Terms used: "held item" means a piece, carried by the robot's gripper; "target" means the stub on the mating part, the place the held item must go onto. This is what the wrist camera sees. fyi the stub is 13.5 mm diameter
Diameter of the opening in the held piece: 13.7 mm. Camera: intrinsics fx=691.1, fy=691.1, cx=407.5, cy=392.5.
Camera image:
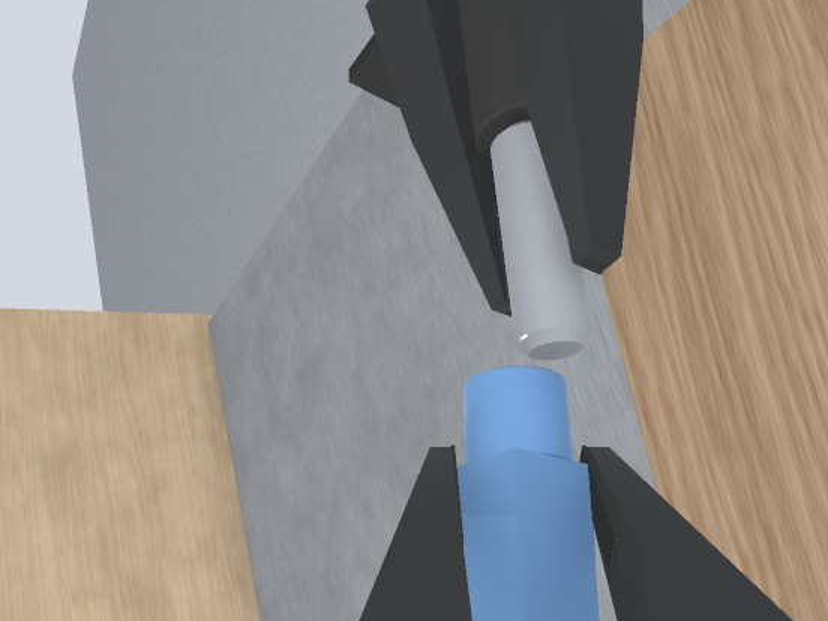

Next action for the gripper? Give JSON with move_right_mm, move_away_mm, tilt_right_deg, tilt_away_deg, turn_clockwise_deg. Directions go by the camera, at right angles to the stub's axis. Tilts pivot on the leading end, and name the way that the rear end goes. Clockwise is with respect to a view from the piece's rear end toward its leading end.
{"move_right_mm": 8.2, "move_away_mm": -9.3, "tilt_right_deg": 3, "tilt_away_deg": 5, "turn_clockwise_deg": 0}
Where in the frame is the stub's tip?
(555, 351)
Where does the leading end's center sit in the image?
(514, 385)
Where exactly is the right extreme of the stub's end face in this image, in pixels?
(582, 347)
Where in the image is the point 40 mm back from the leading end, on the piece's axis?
(527, 605)
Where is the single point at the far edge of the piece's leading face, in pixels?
(517, 403)
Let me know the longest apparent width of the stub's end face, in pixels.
55 px
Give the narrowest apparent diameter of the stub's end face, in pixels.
18 px
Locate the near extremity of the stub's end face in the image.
(555, 341)
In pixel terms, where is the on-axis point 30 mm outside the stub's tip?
(580, 522)
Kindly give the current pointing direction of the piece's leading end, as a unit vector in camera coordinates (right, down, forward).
[0.00, -0.93, 0.36]
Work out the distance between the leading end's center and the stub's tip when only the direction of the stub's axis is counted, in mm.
2.5 mm
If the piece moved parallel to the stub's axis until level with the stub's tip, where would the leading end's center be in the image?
(512, 373)
